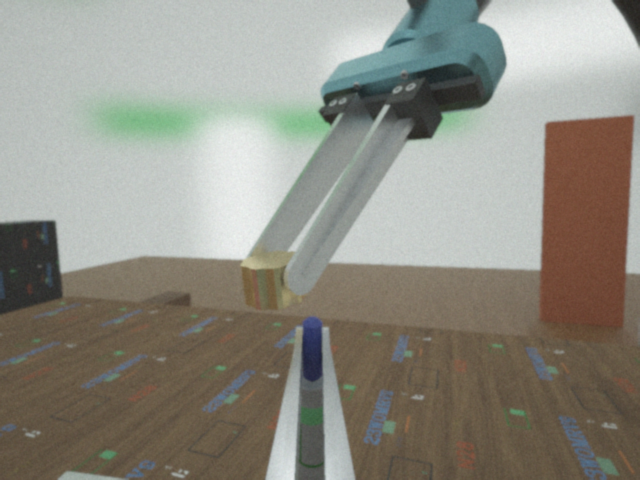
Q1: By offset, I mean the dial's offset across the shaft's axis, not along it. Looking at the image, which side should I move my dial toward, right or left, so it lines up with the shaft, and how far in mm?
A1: Right, 16.2 mm

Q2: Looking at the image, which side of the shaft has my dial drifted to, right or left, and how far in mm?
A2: Left, 16.2 mm

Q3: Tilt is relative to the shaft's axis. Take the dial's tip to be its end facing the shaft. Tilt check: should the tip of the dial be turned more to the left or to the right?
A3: left

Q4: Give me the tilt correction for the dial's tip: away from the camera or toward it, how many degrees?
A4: Away from the camera, 2°

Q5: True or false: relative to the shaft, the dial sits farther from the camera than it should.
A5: True

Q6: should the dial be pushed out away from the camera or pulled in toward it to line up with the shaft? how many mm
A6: pulled in toward the camera, 19.4 mm

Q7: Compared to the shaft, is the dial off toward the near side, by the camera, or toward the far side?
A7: Toward the far side, 19.4 mm.
